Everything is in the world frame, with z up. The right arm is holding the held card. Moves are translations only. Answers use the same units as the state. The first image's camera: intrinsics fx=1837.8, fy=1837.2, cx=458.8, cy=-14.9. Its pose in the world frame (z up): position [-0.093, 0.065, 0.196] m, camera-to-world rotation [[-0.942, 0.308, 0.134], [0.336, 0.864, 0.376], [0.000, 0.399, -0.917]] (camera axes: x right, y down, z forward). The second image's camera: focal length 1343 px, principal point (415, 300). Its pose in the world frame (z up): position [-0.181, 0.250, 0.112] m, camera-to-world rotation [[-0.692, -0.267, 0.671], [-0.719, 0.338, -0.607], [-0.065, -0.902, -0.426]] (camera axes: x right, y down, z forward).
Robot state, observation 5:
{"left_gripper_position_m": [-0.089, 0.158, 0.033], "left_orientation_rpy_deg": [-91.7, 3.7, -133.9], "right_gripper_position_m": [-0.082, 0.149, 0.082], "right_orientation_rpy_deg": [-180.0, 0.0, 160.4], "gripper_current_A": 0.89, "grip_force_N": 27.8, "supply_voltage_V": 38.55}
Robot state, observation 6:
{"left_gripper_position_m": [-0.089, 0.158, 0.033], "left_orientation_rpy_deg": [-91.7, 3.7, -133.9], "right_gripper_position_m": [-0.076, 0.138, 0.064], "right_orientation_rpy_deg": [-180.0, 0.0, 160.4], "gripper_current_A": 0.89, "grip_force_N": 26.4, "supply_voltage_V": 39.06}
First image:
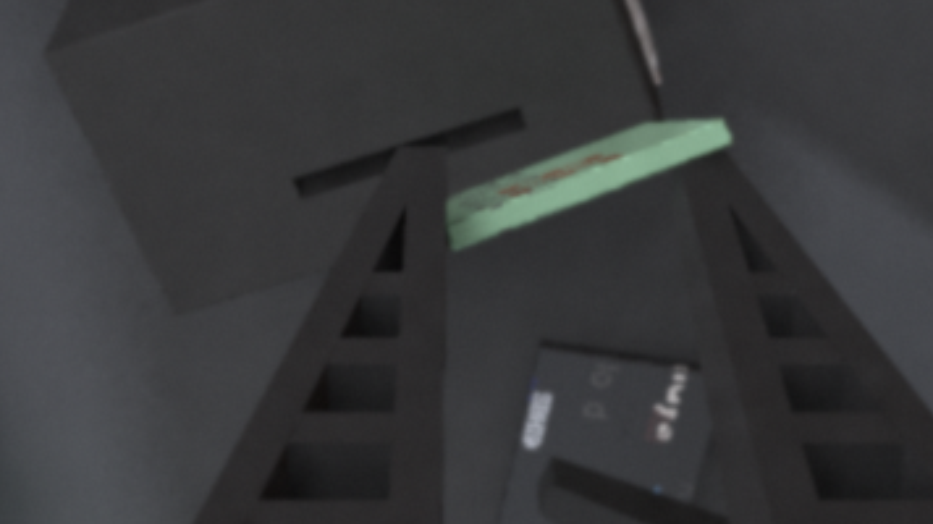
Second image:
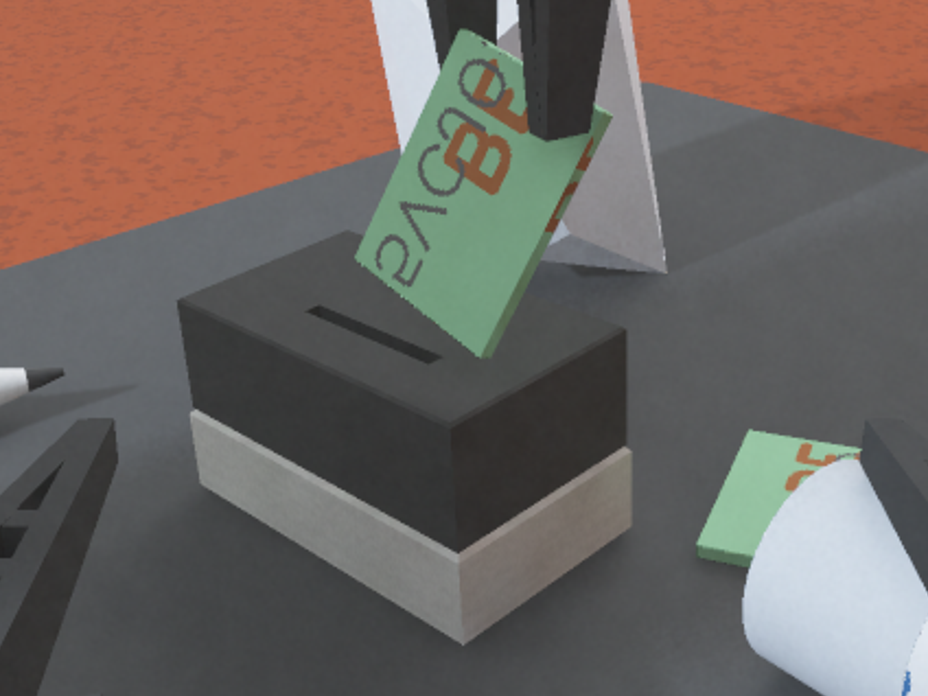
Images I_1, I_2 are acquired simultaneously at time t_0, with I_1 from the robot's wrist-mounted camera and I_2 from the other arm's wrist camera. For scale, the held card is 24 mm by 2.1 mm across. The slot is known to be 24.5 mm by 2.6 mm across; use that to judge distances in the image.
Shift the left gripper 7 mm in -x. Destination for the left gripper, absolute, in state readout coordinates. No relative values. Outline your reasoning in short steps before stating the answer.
Now at [-0.089, 0.158, 0.033]
Move by [-0.007, 0.000, 0.000]
x: -0.089 - 0.007 = -0.096
y: 0.158 + 0.000 = 0.158
z: 0.033 + 0.000 = 0.033
=> [-0.096, 0.158, 0.033]
